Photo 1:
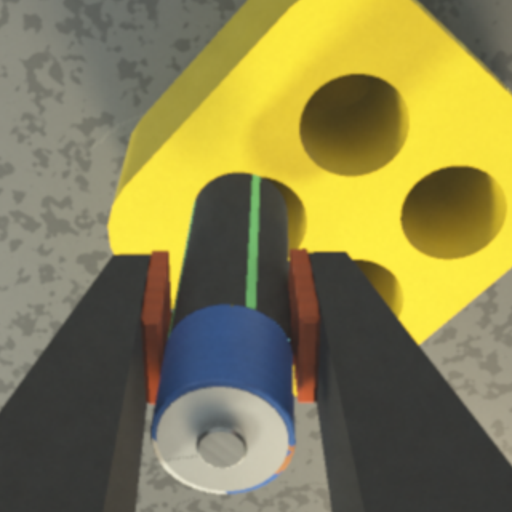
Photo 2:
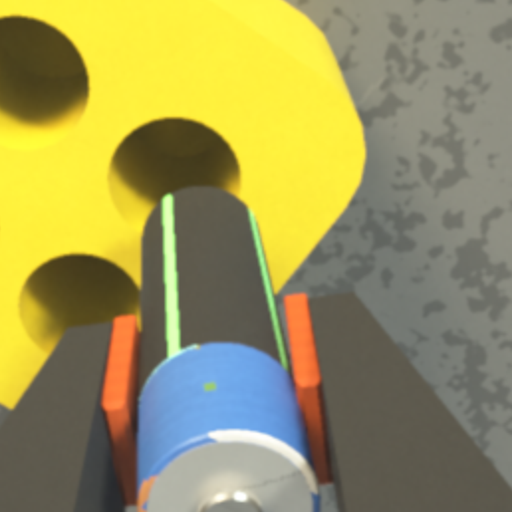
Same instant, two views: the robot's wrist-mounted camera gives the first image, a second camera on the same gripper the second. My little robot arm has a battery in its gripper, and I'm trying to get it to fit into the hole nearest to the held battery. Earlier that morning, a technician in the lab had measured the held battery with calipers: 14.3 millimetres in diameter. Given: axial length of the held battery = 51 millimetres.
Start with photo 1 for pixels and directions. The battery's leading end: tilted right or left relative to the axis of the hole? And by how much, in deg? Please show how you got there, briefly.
Leading end at (239, 214)
50 mm back along its center line: (222, 440)
If it were straight, that would be at (248, 441)
The difference has a component of 26.5 px left
At about 10.25 px/mm, that's 26.5 / 10.25 = 2.6 mm
Its tail end leans asin(2.6 / 50) = 3° that way, so its leading end points right
Final answer: Right, 3 degrees

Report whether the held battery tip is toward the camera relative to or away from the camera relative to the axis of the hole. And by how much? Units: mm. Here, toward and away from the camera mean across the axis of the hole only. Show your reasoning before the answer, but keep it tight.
Photo 1: leading end at (239, 214), hole at (255, 223)
Photo 2: leading end at (200, 240), hole at (174, 180)
Let g be the gap along the axis, d the offset away from photo 1's camera, and s the offset to the right in photo 1
s ≈ -2.3 mm
In photo 1 it looks -1.5 mm out along the axis: 0.45 g + 0.89 d + 0.02 s = -1.5
In photo 2 it looks 6.8 mm out along the axis: 0.38 g - 0.89 d + 0.25 s = 6.8
Solving: g = 7.1 mm, d = -5.2 mm
Final answer: Toward, 5.2 mm

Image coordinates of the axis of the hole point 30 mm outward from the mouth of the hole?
(263, 329)

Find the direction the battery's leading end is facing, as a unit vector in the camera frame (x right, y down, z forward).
[0.08, -0.42, 0.91]

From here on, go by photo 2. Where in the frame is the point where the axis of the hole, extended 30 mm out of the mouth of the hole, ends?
(165, 294)

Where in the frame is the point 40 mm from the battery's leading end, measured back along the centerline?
(221, 435)

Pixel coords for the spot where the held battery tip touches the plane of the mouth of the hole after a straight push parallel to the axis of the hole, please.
(201, 216)

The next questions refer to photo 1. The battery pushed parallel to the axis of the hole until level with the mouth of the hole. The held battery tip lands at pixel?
(238, 194)

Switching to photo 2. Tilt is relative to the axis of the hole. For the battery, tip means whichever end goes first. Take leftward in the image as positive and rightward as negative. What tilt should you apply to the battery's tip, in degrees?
-3°

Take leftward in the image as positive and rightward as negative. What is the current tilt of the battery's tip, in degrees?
3°

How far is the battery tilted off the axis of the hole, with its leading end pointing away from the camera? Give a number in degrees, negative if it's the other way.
0

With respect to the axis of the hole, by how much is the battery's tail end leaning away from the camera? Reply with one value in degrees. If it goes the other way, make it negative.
0

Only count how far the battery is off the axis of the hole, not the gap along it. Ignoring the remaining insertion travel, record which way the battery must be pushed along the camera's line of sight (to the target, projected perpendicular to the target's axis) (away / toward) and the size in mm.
Toward, 4.6 mm

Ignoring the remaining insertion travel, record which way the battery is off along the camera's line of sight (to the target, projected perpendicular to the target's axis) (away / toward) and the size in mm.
Away, 4.6 mm
